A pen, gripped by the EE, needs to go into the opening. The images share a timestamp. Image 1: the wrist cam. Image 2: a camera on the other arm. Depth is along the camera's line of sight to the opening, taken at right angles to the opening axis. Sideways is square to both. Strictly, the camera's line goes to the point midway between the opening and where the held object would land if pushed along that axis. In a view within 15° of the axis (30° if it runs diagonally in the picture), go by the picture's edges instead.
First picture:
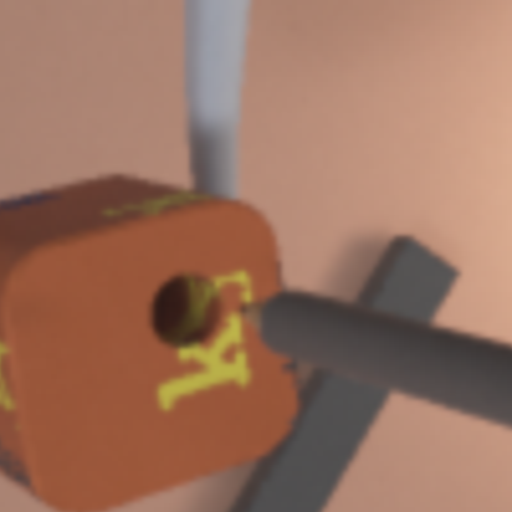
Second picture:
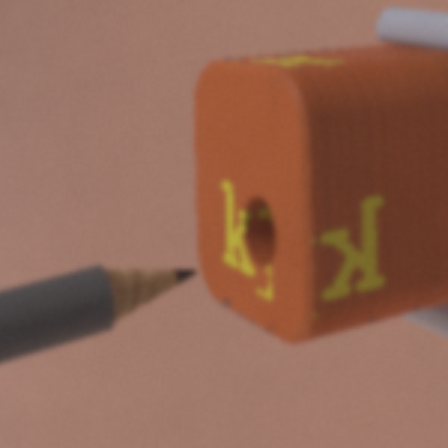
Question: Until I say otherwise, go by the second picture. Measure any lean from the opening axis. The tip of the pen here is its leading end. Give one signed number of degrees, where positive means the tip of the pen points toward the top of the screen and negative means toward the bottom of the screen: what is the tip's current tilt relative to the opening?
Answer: 3
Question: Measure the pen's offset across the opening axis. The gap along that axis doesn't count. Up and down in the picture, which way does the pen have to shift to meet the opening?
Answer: Up
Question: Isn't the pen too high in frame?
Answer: No
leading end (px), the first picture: (241, 308)
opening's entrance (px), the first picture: (186, 310)
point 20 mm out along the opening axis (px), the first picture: (246, 331)
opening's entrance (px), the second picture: (259, 231)
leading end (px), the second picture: (195, 271)
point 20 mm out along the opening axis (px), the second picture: (126, 257)
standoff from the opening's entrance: 10.5 mm
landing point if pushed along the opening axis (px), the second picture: (263, 257)
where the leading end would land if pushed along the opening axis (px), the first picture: (210, 297)
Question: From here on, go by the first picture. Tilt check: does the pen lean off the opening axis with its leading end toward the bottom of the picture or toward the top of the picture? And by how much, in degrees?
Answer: down, 1 degree
